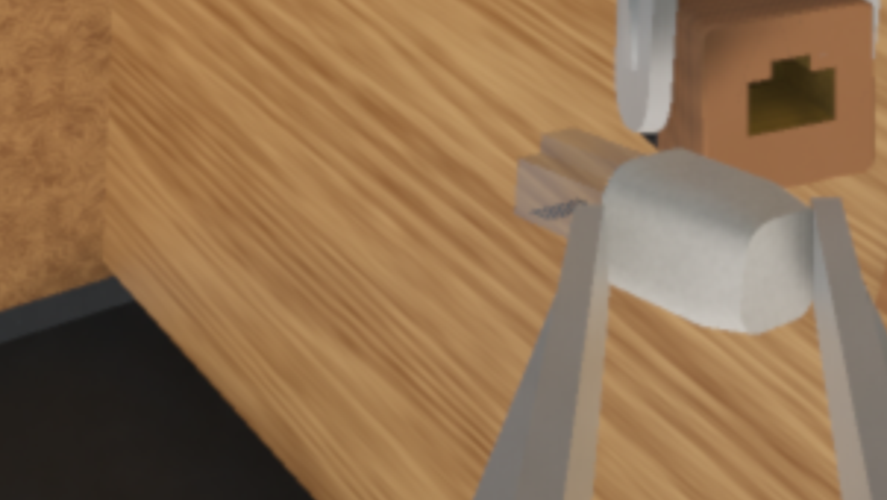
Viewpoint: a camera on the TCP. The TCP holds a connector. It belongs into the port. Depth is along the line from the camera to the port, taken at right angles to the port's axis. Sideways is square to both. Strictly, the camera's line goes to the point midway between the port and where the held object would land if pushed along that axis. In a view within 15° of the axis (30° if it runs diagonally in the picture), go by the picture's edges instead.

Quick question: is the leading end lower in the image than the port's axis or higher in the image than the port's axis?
Lower

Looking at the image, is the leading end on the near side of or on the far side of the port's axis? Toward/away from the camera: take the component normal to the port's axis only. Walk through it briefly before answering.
Leading end at (553, 176), port at (791, 101)
Gap along the axis ≈ 2.5 mm
Pushed straight in, it lands at (546, 168)
Its miss has a component of 138.0 px to the near side
Scale that way ≈ 7.23 px/mm
Offset = 138.0 / 7.23 = 19.1 mm
So: Near side

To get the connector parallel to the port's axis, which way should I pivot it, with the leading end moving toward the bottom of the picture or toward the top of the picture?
Up

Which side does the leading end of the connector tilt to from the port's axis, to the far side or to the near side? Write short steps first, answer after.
Leading end at (553, 176)
30 mm back along its center line: (748, 256)
If it were straight, that would be at (647, 288)
The difference has a component of 69.0 px to the far side
At about 8.31 px/mm, that's 69.0 / 8.31 = 8.3 mm
Its back end leans asin(8.3 / 30) = 16° that way, so its leading end points to the near side
So: Near side

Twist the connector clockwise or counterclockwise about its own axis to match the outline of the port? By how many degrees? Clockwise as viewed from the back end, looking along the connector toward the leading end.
Counterclockwise, 8°

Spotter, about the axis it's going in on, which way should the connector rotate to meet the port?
Counterclockwise

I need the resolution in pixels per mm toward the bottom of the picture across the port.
8.1
